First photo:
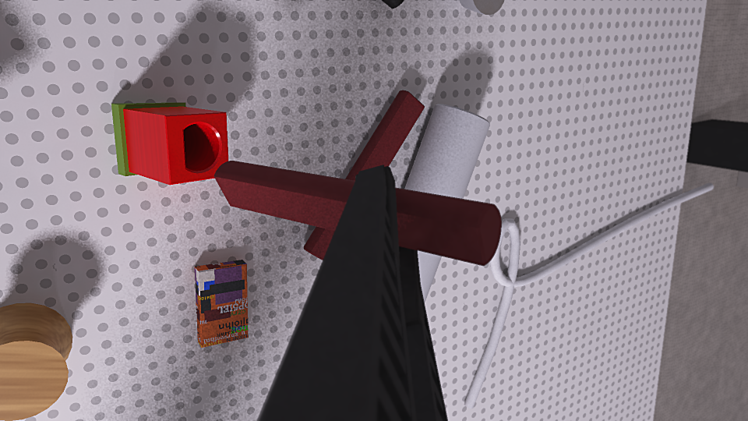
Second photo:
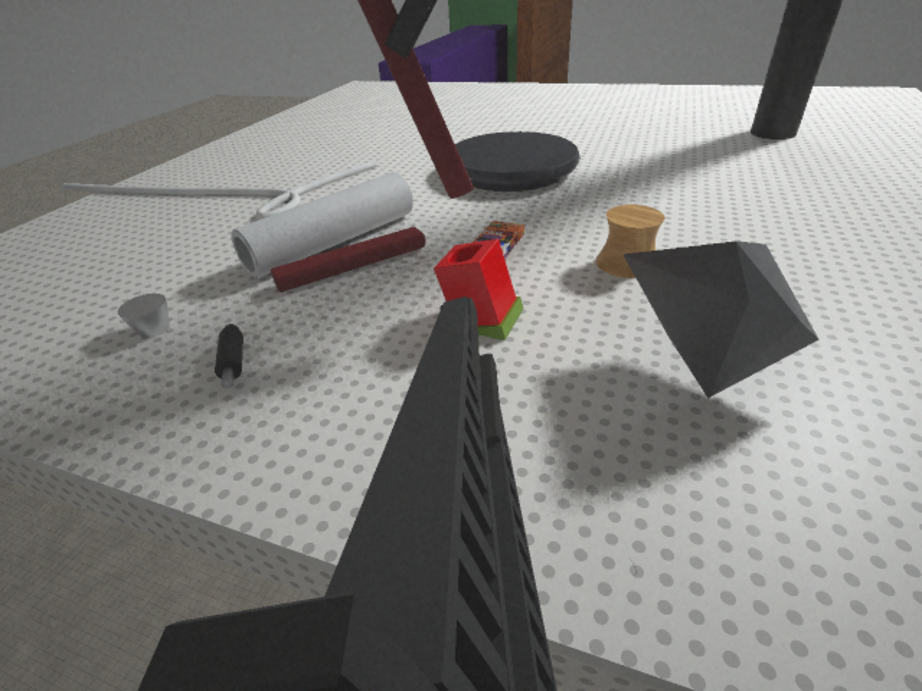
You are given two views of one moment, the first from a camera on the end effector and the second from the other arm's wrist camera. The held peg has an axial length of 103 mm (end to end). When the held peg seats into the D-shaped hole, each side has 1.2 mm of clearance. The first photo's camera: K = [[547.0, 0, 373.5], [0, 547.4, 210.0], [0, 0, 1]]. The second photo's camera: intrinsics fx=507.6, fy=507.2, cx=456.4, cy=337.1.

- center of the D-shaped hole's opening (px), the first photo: (199, 147)
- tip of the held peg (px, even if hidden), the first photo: (229, 183)
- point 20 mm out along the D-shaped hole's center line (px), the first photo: (226, 153)
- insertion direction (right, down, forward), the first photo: [-0.73, -0.19, 0.65]
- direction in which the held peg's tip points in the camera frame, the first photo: [-0.81, -0.16, 0.56]
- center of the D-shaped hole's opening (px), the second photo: (466, 253)
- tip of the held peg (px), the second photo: (464, 191)
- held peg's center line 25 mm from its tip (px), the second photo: (443, 143)
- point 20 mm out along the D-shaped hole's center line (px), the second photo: (454, 217)
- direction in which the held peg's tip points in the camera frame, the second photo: [0.42, 0.81, 0.41]
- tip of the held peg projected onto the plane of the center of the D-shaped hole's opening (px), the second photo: (481, 244)
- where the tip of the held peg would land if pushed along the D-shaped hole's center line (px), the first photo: (188, 171)
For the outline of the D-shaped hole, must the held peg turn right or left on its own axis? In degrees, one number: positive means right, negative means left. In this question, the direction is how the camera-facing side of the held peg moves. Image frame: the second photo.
-29
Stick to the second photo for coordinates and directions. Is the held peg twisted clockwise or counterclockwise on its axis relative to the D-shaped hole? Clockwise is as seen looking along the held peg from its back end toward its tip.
counterclockwise
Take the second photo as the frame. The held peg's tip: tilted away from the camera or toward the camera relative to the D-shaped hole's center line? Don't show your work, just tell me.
toward
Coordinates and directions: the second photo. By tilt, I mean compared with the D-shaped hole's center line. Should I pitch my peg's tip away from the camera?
Yes.
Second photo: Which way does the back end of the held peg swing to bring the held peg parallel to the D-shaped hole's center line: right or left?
right
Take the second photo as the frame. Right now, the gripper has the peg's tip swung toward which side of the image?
Right
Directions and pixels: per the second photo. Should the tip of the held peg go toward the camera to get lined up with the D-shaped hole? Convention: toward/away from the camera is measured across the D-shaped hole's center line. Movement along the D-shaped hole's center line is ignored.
yes
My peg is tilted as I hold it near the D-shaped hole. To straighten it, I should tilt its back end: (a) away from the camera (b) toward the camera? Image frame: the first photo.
b
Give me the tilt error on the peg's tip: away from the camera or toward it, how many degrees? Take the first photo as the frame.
Toward the camera, 7°
